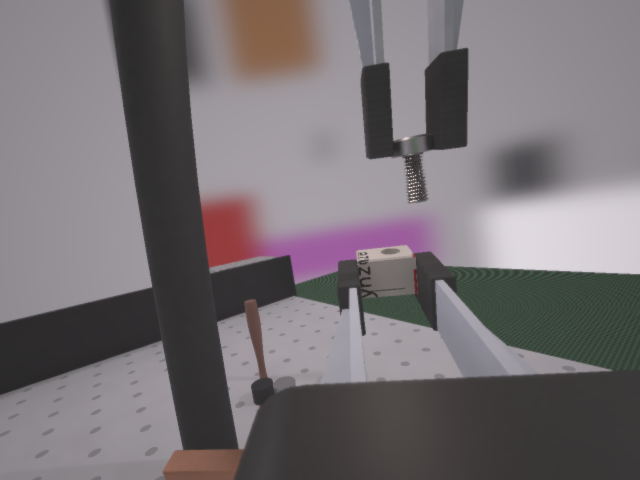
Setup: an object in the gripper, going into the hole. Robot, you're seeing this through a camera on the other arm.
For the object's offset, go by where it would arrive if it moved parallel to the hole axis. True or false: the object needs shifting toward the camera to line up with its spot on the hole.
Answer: False
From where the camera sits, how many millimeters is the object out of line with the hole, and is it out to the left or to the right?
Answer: 15.2 mm, to the right
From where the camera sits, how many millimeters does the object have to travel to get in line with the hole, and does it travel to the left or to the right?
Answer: 15.2 mm, to the left
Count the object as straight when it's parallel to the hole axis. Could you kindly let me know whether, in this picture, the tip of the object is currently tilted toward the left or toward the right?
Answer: The tip is tilted toward the right.
